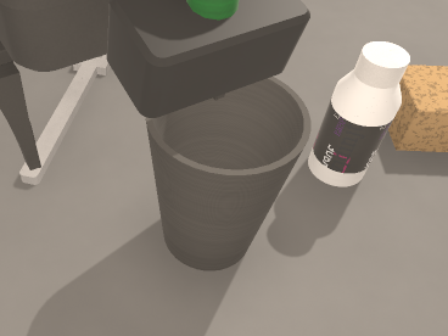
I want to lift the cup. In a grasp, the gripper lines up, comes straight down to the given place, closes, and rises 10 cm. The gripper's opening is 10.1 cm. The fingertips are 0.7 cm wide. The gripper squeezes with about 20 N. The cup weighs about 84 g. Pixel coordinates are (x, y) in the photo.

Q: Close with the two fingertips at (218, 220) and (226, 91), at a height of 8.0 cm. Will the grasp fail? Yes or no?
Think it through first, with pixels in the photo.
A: Way in: clear.
The fingers overlap it by 2.9 cm from their tips.
Width at the pads: 8.3 cm
Once gripped, the pads press on it head-on.
Weight: about 84 g
Center of mass: (214, 184), 0.6 cm horizontally from the middle of where it's gripped
The pads can hold that.
Answer: No
